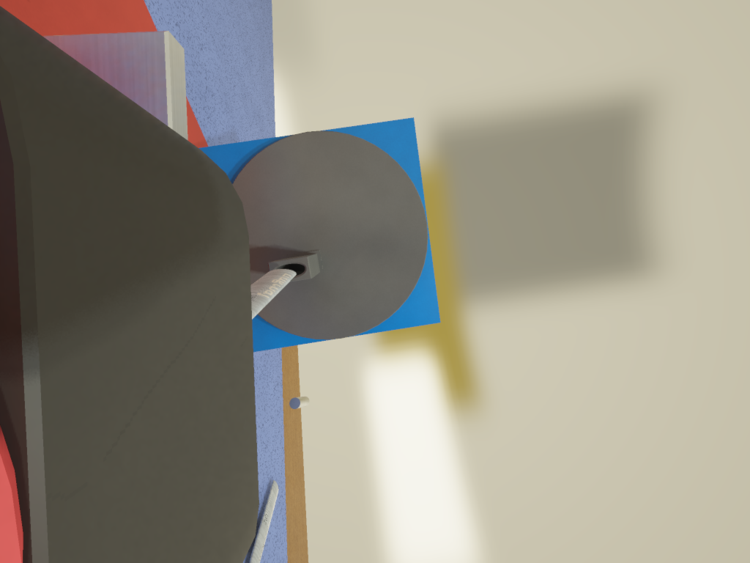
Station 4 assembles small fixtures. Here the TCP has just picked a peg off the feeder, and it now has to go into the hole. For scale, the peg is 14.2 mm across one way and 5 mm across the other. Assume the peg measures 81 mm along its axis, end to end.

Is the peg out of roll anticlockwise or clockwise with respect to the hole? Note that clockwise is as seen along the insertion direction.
Clockwise
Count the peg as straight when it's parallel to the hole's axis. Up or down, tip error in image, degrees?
Up 10°
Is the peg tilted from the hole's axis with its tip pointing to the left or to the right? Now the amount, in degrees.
Right, 5°
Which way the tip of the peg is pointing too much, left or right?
It points too much to the right.
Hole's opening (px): [289, 270]
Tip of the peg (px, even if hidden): [282, 273]
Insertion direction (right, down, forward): [-0.04, -0.11, 0.99]
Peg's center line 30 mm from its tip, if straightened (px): [265, 280]
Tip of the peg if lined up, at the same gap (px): [282, 273]
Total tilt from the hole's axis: 11°
